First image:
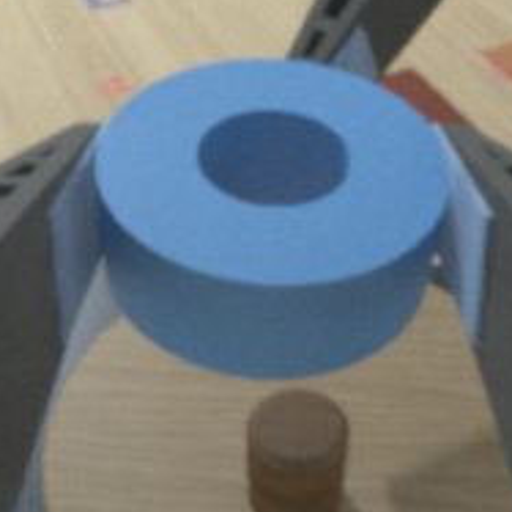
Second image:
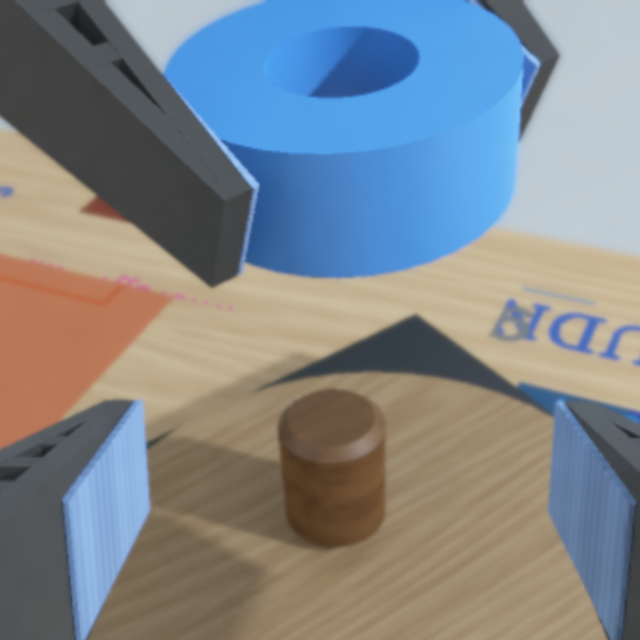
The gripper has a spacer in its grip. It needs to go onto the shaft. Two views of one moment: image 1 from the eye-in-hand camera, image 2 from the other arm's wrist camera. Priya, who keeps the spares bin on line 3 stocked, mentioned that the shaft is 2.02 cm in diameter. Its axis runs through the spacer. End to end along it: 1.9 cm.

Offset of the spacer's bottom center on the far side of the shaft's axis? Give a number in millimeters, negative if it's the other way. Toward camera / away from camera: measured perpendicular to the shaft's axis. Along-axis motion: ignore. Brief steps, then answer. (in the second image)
The second image: bottom at (349, 180), shaft at (331, 417)
The first image: bottom at (267, 252), shaft at (298, 423)
Let g be the gap along the axis, d the offset away from the second image's camera, and s the offset to the right in the second image
s ≈ 4.7 mm
In the second image it looks 36.7 mm out along the axis: 0.75 g + 0.67 d - 0.01 s = 36.7
In the first image it looks 26.5 mm out along the axis: 0.58 g - 0.66 d + 0.47 s = 26.5
Solving: g = 45.9 mm, d = 3.5 mm
Answer: 3.5
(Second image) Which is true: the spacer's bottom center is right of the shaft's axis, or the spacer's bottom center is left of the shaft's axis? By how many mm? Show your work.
Bottom at (349, 180), shaft at (331, 417)
Gap along the axis ≈ 46.0 mm
Pushed straight on, it lands at (356, 403)
Its miss has a component of 25.4 px right
Scale that way ≈ 5.37 px/mm
Offset = 25.4 / 5.37 = 4.7 mm
Answer: right, 4.7 mm
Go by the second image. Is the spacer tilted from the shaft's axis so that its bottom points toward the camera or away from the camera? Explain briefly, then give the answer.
If it were straight, the spacer would be seen about 61° from end-on
It's seen about 59° from end-on
Its top leans 61 - 59 = 2° toward the camera, so its bottom points away from the camera
Answer: away
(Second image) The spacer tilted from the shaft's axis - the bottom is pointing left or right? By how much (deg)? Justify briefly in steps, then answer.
Bottom at (349, 180)
10 mm back along its center line: (345, 121)
If it were straight, that would be at (347, 119)
The difference has a component of 2.5 px left
At about 6.71 px/mm, that's 2.5 / 6.71 = 0.4 mm
Its top leans asin(0.4 / 10) = 2° that way, so its bottom points right
Answer: right, 2 deg
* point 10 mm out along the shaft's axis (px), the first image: (299, 392)
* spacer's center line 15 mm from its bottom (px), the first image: (272, 178)
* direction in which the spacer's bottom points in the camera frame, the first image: [-0.05, 0.76, 0.64]
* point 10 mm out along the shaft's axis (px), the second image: (328, 375)
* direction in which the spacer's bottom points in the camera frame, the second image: [0.07, 0.69, 0.72]
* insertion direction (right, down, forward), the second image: [0.03, 0.71, 0.70]
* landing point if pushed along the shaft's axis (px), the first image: (266, 423)
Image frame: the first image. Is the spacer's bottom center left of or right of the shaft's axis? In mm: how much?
left, 6.0 mm
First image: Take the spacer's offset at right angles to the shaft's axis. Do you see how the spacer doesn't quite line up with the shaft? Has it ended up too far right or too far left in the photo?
It's ended up too far left.
